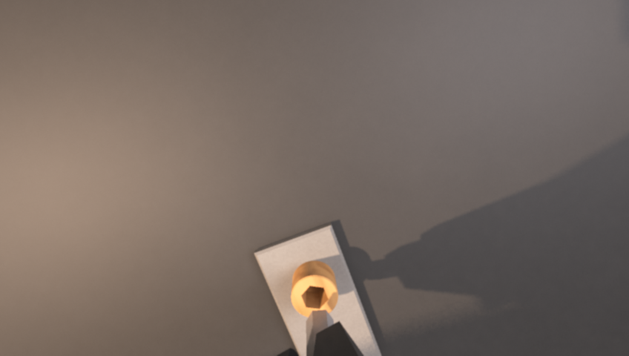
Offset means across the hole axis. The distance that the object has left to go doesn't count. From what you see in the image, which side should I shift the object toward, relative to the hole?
The left

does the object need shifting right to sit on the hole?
no

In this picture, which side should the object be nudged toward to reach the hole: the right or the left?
It should be nudged toward the left.

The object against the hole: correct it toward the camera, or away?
toward the camera

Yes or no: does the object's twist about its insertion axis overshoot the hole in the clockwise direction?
No
